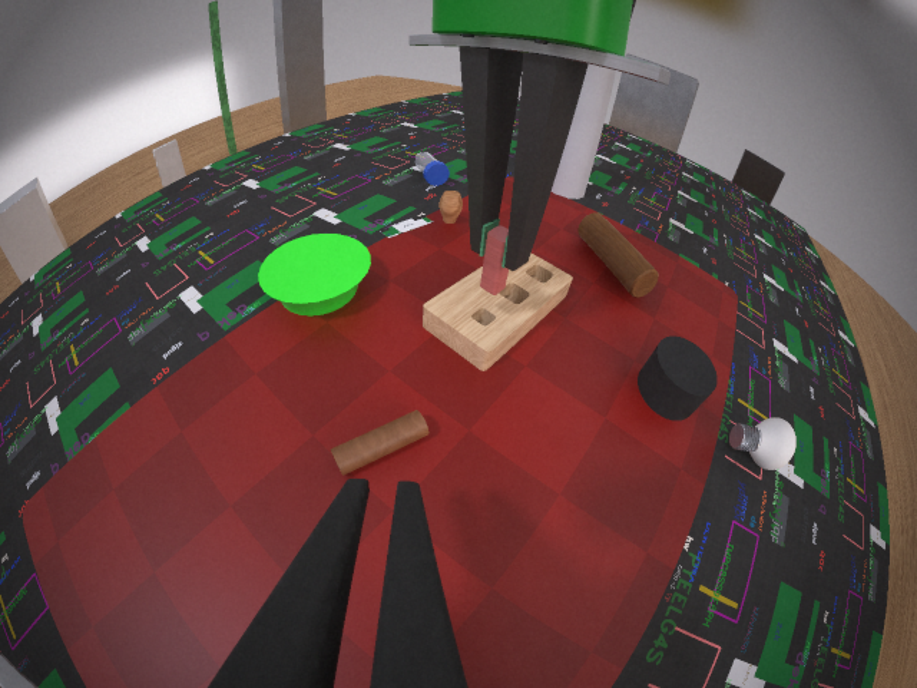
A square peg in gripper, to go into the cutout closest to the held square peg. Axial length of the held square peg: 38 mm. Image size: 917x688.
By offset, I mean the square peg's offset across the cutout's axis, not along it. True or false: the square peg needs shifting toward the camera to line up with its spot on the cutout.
True

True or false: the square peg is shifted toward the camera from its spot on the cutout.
False

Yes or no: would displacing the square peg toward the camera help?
Yes

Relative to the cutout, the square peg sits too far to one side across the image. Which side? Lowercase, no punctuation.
right

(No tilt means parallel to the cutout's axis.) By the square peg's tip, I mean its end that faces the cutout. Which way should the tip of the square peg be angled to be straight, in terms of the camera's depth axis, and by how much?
Toward the camera, 4°

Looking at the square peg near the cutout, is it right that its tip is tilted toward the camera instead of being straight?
No

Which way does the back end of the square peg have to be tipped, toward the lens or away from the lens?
Away from the lens
